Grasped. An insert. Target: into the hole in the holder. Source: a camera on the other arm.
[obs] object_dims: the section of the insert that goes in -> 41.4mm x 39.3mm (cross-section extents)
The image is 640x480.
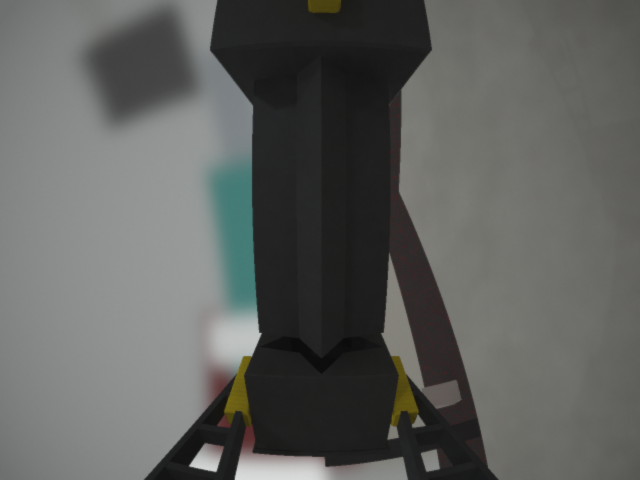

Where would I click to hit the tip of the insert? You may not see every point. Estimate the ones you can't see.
x=321, y=325

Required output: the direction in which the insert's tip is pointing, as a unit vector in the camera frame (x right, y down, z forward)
[0.00, 0.99, 0.17]

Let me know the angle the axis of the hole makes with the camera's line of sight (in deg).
62

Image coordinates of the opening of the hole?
x=321, y=338

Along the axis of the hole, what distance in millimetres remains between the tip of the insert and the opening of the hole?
5.4 mm

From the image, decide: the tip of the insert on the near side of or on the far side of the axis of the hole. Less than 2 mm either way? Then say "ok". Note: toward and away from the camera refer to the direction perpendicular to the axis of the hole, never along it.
ok

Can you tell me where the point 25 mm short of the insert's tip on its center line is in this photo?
x=321, y=255

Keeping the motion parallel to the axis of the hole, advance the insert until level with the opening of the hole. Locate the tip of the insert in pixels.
x=321, y=338

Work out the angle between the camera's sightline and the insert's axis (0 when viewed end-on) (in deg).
64

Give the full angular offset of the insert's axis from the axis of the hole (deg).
0
